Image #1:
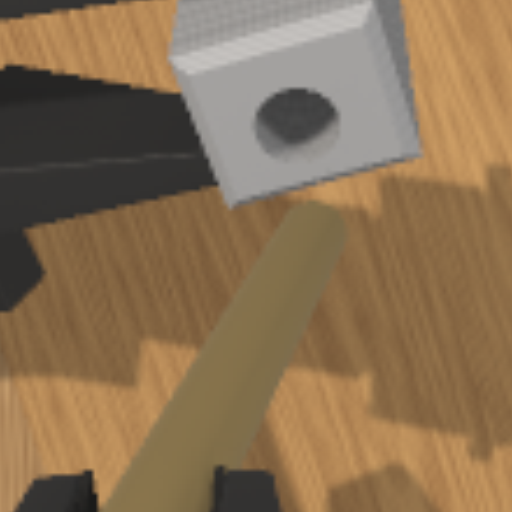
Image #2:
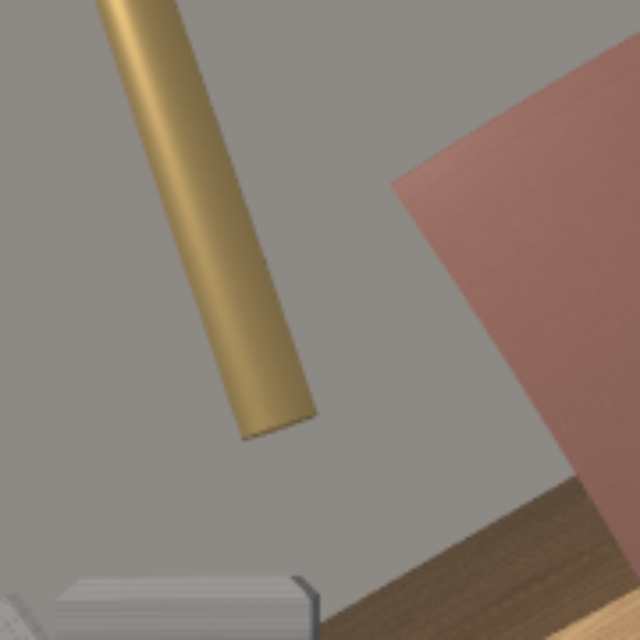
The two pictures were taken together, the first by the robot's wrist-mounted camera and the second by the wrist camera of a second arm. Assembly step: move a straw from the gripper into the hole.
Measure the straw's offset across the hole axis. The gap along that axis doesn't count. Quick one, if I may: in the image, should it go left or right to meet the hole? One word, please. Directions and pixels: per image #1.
left

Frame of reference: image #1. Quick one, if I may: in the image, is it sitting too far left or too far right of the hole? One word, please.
right

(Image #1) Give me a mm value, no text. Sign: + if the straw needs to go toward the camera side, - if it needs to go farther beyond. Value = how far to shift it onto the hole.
6

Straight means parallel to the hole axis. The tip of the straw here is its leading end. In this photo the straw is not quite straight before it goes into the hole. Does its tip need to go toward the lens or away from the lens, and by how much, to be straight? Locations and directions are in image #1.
Toward the lens, 16°

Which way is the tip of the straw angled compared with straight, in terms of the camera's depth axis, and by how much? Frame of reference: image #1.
Away from the camera, 16°

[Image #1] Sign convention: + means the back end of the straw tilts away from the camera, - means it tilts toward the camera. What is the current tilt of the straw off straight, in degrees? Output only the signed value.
-16

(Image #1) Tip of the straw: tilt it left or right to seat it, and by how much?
Left by 9°

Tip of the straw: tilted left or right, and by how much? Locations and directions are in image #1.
Right by 9°
